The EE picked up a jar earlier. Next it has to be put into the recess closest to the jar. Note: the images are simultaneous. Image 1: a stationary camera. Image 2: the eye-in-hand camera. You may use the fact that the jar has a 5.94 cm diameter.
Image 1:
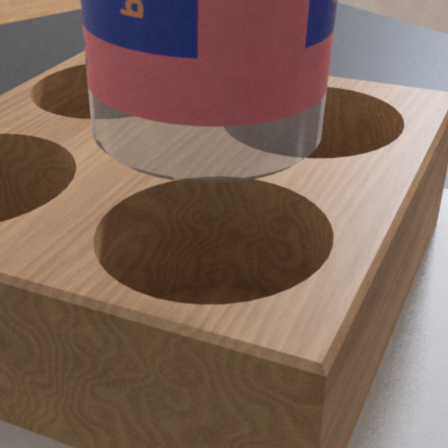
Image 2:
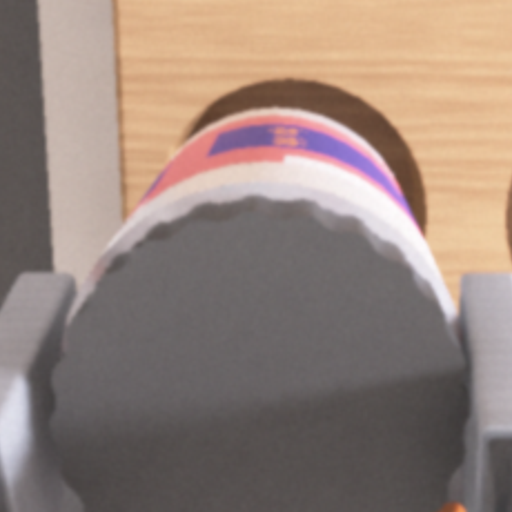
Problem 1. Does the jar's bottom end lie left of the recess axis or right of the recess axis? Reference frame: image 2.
Left
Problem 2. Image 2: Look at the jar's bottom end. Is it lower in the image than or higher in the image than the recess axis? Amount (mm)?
Lower, 0.1 mm
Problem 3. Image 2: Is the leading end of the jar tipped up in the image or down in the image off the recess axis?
Up
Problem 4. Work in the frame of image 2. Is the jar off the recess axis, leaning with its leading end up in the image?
Yes
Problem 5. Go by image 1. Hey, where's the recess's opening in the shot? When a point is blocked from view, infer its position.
(213, 231)
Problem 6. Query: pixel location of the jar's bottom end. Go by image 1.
(206, 132)
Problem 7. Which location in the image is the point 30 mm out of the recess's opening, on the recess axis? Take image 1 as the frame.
(210, 135)
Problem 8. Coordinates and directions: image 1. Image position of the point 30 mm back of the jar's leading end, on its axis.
(208, 15)
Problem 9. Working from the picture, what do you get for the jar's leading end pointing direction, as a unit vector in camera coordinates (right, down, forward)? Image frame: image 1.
[-0.03, 0.81, 0.58]
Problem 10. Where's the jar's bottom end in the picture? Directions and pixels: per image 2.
(278, 239)
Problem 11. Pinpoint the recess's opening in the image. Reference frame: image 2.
(291, 216)
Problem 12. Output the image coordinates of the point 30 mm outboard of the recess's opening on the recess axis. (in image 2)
(288, 237)
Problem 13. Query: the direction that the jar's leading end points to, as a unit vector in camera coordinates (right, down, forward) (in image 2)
[-0.07, -0.26, 0.96]
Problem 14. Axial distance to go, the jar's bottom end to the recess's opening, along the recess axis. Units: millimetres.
31.7 mm
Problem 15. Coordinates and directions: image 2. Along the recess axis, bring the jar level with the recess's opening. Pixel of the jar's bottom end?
(282, 217)
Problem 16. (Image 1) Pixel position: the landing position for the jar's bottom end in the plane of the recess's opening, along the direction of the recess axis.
(210, 235)
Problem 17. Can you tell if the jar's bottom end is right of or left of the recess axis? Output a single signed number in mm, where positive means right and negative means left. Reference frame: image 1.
-1.0
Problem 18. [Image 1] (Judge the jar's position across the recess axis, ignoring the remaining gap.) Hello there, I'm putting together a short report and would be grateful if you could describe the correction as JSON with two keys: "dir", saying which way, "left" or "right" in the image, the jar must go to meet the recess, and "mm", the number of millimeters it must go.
{"dir": "right", "mm": 1.0}
